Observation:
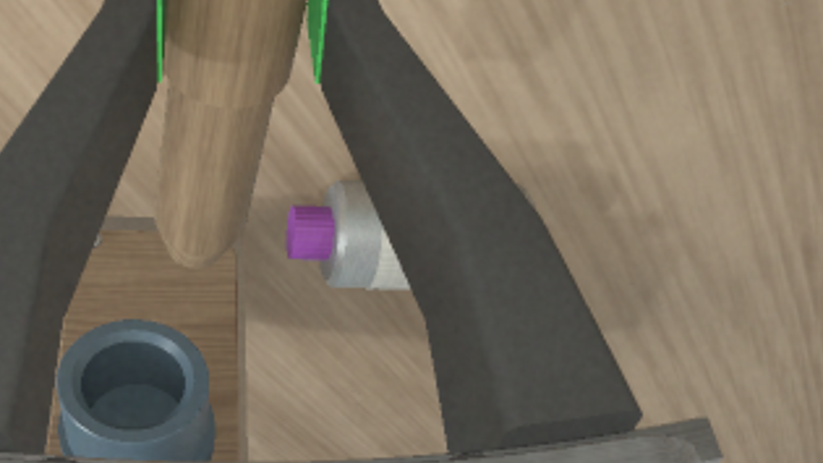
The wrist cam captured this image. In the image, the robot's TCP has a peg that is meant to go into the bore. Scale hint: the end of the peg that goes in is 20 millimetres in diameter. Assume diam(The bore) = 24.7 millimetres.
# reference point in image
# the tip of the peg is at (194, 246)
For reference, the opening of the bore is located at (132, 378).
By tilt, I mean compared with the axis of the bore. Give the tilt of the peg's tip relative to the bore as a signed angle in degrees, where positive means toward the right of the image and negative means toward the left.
-4.9°

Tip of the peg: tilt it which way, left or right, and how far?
4.9° to the right

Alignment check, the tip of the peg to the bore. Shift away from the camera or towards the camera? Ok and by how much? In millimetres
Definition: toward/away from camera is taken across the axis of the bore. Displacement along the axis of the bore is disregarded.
towards, 18 mm

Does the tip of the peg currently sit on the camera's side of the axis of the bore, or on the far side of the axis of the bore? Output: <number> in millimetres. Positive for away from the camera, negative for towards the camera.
18

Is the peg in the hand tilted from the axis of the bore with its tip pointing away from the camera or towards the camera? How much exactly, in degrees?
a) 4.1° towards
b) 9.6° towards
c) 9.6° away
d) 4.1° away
d

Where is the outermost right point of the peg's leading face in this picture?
(222, 246)

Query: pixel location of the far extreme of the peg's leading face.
(193, 224)

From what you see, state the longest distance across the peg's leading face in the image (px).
55 px

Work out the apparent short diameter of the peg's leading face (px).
44 px

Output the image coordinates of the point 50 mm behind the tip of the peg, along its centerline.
(220, 96)

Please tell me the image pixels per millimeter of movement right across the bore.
4.3

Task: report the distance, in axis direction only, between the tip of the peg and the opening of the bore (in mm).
29 mm

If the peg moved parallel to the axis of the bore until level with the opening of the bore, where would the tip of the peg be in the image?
(193, 318)

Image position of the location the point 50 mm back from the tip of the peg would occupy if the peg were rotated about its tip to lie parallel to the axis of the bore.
(197, 83)

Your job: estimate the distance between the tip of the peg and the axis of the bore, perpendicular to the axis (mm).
23 mm
